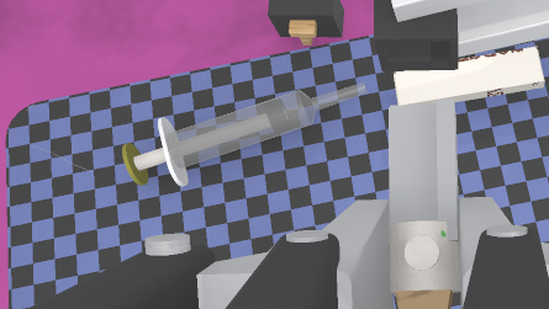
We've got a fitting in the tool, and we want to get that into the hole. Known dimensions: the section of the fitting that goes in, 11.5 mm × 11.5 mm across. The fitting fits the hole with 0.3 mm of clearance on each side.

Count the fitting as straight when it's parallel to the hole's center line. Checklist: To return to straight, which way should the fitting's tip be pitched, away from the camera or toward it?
The tip should be pitched 3° away from the camera.

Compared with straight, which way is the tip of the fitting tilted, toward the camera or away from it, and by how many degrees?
Toward the camera, 3°

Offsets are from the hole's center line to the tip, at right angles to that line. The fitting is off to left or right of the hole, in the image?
Right

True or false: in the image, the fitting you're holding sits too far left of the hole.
False

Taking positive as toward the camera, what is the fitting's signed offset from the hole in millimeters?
+4.5 mm

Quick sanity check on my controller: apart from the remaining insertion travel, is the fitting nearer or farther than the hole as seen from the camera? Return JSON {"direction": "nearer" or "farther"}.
{"direction": "nearer"}

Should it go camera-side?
No.
